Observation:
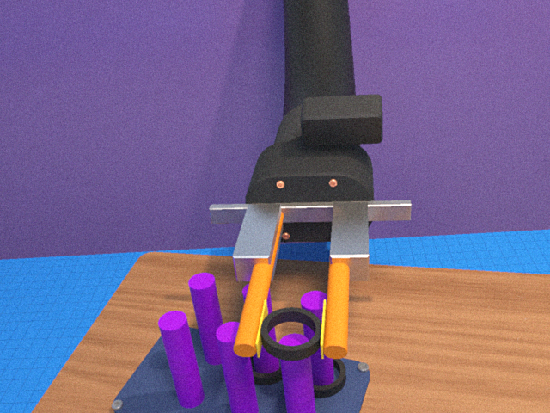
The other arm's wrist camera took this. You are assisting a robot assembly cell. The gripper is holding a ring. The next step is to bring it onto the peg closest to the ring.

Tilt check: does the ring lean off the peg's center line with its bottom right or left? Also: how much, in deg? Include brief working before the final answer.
Bottom at [291, 338]
10 mm back along its center line: [291, 323]
If it were straight, that would be at [289, 323]
The difference has a component of 1.6 px right
At about 2.05 px/mm, that's 1.6 / 2.05 = 0.8 mm
Its rear end leans asin(0.8 / 10) = 5° that way, so its bottom points left
So: 5 degrees left
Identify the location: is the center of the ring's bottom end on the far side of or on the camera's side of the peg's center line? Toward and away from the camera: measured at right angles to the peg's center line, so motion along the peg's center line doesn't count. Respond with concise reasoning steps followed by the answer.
Bottom at [291, 338], peg at [293, 344]
Gap along the axis ≈ 8.0 mm
Pushed straight on, it lands at [292, 350]
Its miss has a component of 5.5 px towards the camera
Scale that way ≈ 1.42 px/mm
Offset = 5.5 / 1.42 = 3.9 mm
So: Camera's side
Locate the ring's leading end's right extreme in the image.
[322, 336]
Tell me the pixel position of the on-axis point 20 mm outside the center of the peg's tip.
[290, 314]
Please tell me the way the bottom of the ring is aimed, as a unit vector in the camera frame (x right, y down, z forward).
[0.02, 0.85, 0.53]
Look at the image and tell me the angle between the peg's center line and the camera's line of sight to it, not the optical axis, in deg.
46
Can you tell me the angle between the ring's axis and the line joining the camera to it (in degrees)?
46
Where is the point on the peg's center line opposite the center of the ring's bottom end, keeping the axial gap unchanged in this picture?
[292, 332]
